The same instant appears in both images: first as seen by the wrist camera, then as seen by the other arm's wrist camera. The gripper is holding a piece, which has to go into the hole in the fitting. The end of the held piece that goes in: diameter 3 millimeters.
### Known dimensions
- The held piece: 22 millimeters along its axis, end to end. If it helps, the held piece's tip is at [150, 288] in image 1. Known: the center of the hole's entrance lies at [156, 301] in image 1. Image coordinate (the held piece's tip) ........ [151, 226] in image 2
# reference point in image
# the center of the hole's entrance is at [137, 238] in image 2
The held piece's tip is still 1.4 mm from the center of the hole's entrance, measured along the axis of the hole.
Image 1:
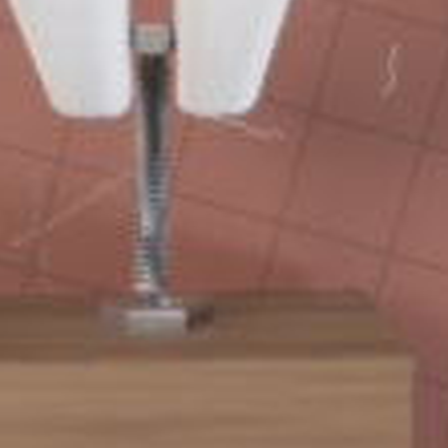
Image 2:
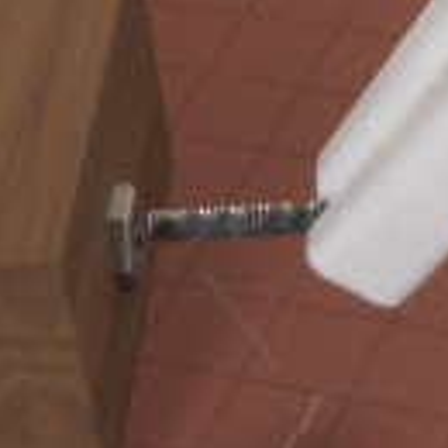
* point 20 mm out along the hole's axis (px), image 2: [359, 232]
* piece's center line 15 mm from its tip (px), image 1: [151, 111]
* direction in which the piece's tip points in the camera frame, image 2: [-0.98, 0.04, 0.18]
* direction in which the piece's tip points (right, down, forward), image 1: [-0.01, 0.98, 0.20]
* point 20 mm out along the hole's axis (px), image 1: [152, 65]
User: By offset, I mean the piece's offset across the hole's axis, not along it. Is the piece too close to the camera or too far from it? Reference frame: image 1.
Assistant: Too close
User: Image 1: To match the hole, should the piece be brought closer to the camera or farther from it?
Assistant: Farther
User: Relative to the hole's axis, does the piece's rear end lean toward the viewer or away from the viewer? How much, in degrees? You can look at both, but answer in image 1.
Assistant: 3° toward
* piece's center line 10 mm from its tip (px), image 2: [261, 221]
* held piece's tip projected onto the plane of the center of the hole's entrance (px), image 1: [150, 304]
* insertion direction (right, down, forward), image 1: [0.02, 0.99, 0.14]
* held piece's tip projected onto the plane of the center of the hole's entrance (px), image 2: [136, 227]
